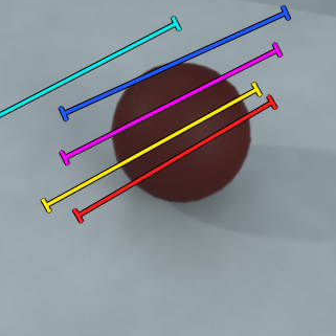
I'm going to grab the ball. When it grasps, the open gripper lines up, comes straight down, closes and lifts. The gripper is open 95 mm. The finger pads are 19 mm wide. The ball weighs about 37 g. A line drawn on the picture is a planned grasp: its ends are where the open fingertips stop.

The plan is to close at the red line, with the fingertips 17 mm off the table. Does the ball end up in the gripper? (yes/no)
yes
